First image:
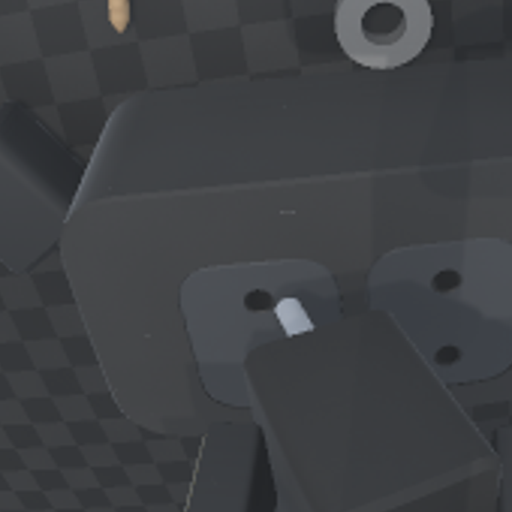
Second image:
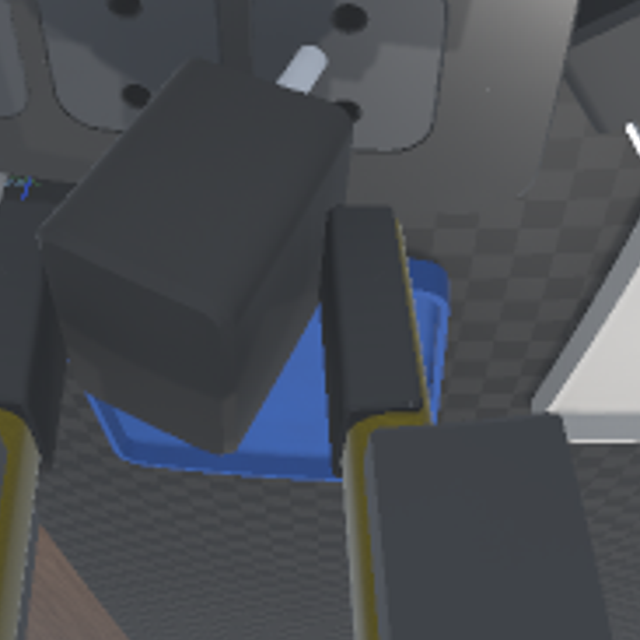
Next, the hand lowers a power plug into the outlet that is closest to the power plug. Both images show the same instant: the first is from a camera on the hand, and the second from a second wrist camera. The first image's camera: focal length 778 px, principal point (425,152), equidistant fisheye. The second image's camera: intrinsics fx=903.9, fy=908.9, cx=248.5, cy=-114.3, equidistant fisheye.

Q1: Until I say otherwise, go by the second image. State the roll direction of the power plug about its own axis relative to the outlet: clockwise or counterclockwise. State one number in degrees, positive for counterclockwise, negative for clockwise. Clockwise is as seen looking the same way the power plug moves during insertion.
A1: -2.0
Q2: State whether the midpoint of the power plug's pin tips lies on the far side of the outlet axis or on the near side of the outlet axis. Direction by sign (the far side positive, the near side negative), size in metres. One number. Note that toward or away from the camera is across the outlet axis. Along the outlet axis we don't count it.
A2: 0.0031
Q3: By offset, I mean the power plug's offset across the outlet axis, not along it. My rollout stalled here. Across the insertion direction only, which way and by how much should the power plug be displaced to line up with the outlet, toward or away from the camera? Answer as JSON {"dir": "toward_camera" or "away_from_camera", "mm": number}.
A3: {"dir": "toward_camera", "mm": 3.1}
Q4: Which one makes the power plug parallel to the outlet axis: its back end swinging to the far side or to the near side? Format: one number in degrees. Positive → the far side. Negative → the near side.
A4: -0.4
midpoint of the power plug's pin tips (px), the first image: (292,346)
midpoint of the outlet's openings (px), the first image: (267,340)
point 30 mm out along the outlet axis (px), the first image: (267,466)
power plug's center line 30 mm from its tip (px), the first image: (360,466)
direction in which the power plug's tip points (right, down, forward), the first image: [-0.46, -0.44, 0.77]
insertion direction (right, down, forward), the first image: [-0.15, -0.49, 0.86]
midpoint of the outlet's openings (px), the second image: (346,68)
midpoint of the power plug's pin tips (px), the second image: (310,103)
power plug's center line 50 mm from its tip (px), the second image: (138,359)
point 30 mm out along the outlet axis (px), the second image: (334,218)
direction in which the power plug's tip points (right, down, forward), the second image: [0.45, -0.44, 0.78]
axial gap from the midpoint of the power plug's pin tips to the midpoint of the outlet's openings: 0.0054 m
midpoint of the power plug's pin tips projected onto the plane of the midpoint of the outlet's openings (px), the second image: (313,80)
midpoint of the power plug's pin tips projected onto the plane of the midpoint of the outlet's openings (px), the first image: (291,326)
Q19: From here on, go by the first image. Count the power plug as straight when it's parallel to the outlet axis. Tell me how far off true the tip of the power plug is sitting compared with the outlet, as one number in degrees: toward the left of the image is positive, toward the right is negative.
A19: 18.6°
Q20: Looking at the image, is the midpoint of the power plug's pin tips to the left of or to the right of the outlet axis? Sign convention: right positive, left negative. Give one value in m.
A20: 0.0046
